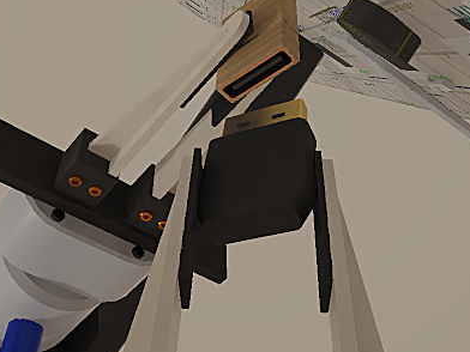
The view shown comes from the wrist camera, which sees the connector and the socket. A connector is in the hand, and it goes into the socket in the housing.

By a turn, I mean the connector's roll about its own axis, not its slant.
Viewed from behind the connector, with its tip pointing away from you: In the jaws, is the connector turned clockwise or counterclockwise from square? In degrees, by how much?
Counterclockwise, 23 degrees
